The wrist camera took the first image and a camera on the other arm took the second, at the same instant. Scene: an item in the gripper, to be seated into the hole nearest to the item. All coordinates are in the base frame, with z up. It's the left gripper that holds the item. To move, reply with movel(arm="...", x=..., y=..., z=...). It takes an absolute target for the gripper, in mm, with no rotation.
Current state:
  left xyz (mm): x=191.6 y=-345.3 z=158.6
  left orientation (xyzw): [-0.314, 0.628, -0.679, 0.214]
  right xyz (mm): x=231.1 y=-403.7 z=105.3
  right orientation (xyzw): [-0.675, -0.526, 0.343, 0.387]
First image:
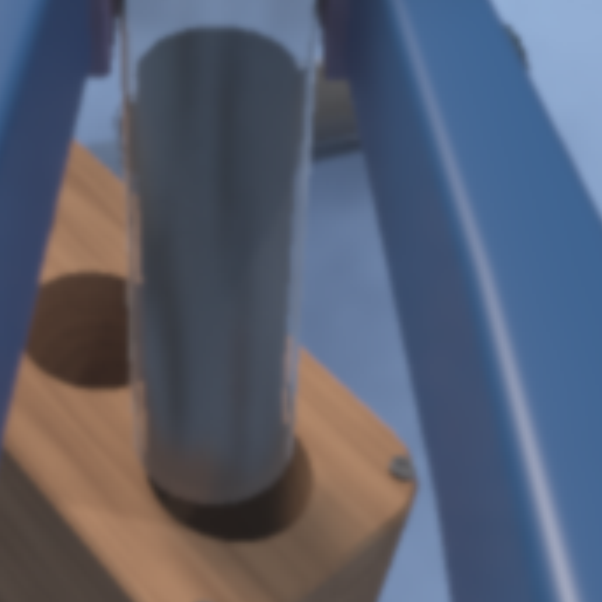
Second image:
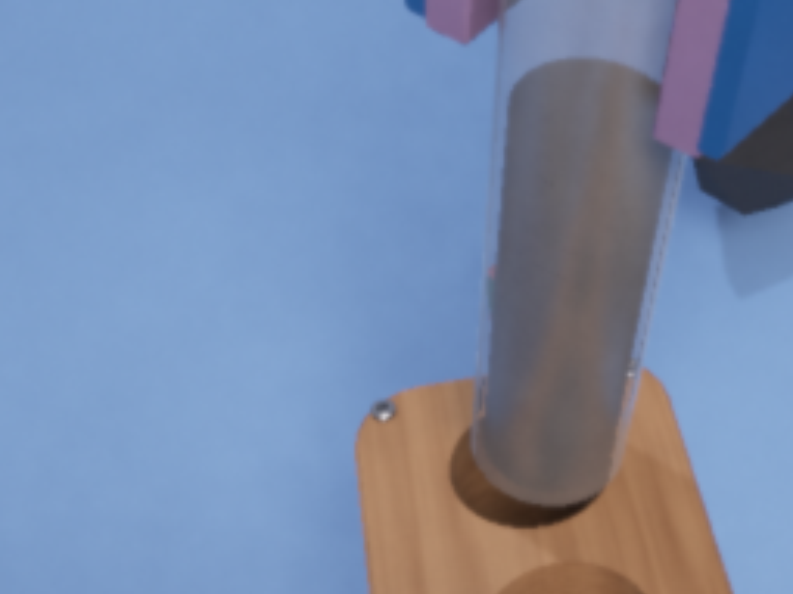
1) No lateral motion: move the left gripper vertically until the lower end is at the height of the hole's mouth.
movel(arm="left", x=191.6, y=-345.3, z=152.5)
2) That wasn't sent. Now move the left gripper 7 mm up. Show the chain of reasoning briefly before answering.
Now at x=191.6 y=-345.3 z=158.6
Move by x=0.0 y=0.0 z=7.0
x: 191.6 + 0.0 = 191.6
y: -345.3 + 0.0 = -345.3
z: 158.6 + 7.0 = 165.6
So: movel(arm="left", x=191.6, y=-345.3, z=165.6)
